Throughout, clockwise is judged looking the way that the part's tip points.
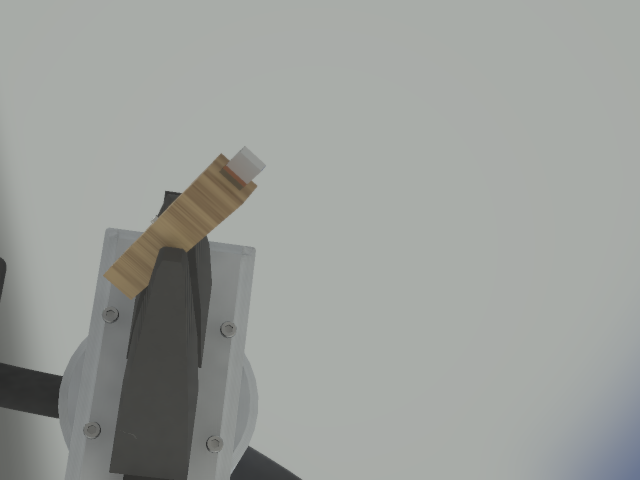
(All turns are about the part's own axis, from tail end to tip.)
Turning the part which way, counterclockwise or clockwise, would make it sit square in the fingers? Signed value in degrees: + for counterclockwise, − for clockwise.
-31
